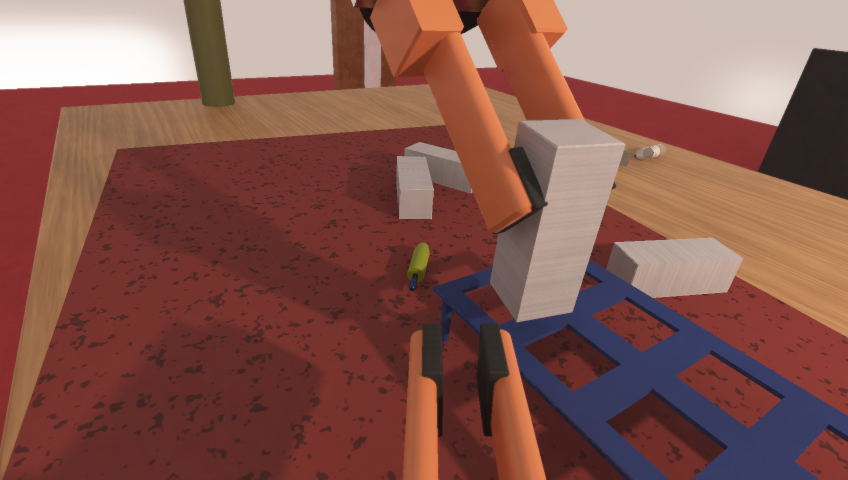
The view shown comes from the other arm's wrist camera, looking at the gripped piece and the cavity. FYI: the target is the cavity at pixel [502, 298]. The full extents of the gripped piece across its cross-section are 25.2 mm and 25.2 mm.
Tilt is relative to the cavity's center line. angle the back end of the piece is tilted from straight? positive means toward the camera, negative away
+2°
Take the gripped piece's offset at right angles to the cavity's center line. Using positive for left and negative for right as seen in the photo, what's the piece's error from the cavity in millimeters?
-11.3 mm
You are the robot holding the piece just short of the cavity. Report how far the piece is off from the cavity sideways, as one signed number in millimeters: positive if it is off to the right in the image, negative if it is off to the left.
+11.3 mm
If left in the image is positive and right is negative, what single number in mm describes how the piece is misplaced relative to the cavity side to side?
-11.3 mm
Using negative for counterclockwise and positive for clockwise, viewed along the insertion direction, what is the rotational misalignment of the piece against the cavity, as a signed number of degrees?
+15°
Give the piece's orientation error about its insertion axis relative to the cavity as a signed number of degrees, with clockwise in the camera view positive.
15°
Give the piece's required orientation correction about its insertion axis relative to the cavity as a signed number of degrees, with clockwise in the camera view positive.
-15°
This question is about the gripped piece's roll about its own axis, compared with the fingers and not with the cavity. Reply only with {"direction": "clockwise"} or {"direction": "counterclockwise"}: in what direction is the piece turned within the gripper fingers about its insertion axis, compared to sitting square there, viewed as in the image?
{"direction": "clockwise"}
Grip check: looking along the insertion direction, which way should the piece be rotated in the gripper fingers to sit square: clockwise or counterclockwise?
Counterclockwise
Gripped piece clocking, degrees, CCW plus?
-15°
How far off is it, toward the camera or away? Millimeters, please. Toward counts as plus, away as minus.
+14.6 mm
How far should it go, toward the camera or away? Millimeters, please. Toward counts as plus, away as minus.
-14.6 mm
